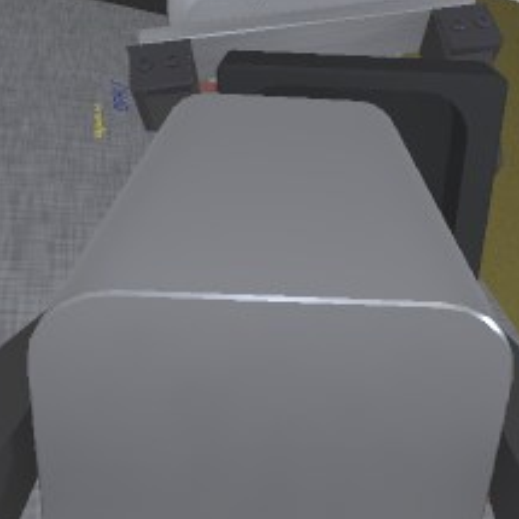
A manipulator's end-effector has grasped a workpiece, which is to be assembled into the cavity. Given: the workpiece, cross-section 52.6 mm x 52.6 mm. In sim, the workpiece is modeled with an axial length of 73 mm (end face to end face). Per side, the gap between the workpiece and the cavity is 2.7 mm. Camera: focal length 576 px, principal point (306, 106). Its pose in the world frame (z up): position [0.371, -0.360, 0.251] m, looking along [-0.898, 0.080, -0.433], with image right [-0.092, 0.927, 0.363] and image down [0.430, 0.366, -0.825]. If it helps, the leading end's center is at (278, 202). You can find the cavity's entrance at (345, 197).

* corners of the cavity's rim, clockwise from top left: (232, 83), (473, 93), (445, 299), (231, 290)
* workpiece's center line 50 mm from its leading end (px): (272, 352)
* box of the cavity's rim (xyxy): [231, 83, 473, 299]
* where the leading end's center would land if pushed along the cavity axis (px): (280, 184)
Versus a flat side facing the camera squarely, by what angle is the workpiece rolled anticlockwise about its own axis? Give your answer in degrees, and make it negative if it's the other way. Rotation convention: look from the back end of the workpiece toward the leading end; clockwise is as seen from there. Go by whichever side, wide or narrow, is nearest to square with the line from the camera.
-1.1
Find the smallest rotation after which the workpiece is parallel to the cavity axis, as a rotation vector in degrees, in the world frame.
[0, 1, -2]
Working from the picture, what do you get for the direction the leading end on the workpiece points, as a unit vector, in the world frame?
[-0.98, -0.06, -0.18]
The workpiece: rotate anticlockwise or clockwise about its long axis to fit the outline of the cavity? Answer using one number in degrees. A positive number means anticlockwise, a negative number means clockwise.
+1.2
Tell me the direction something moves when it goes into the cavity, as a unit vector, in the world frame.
[-0.99, -0.03, -0.17]
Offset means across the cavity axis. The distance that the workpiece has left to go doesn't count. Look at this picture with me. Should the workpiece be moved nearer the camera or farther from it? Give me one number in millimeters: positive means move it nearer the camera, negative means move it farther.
-3.9 mm
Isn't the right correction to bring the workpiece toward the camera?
No
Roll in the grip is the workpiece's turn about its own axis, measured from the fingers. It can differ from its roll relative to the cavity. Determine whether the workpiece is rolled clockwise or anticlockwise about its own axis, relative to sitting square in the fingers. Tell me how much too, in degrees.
clockwise, 1.2°
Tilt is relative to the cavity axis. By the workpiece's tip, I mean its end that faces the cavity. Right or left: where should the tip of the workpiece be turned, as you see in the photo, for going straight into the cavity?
right
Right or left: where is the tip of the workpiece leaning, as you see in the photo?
left
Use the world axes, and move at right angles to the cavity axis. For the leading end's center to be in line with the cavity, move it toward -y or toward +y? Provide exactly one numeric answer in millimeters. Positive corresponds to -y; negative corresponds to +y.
-16.8
